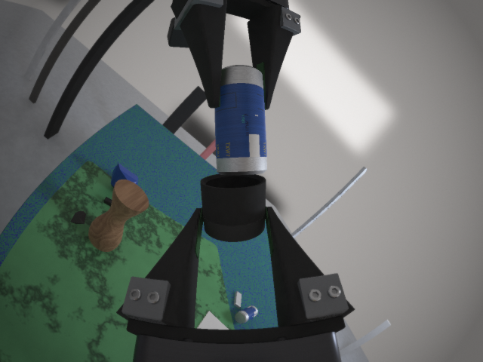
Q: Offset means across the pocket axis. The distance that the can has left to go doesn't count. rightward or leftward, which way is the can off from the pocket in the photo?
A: rightward
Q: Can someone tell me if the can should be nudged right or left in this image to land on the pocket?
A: It should be nudged left.
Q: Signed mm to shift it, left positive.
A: 5.5 mm
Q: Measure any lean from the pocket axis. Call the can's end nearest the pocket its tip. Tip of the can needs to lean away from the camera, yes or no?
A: Yes
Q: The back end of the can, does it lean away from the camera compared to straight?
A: Yes
